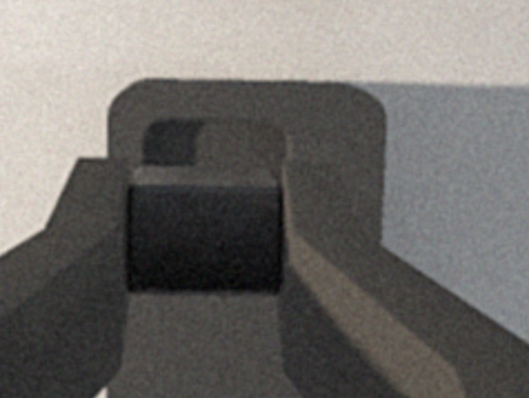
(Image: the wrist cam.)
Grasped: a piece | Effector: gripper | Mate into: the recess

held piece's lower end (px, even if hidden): (203, 215)
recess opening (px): (215, 177)
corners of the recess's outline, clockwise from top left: (145, 120), (289, 122), (285, 233), (144, 230)
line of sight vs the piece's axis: 10°
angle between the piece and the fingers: 19°
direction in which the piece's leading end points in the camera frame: [0.01, -0.17, 0.99]

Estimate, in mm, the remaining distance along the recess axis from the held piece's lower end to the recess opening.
Unclear when looking along the axis: probably 28 to 50 mm. A side view would settle it.
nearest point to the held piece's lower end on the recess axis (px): (218, 213)
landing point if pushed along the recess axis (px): (203, 178)
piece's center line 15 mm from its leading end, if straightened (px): (203, 234)

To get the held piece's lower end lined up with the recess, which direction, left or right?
right

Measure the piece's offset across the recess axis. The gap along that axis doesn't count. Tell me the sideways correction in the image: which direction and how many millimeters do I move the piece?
Right, 2.4 mm
